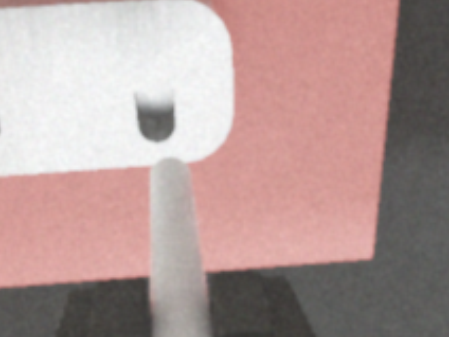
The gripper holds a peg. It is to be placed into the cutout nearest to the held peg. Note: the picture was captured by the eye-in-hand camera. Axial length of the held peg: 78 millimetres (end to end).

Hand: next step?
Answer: Shift the peg 2 mm left and 7 mm to the near side. Then push it straight in.

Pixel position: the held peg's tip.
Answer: [171, 190]

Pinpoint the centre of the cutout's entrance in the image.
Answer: [155, 110]

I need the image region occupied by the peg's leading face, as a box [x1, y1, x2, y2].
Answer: [150, 156, 192, 223]

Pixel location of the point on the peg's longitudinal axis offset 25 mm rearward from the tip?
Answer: [175, 245]

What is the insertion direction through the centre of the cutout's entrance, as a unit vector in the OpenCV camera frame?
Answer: [-0.08, -0.57, 0.82]

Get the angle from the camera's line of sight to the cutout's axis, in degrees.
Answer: 16°

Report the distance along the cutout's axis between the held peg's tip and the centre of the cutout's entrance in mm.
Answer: 34 mm

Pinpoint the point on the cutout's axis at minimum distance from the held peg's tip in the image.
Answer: [157, 159]
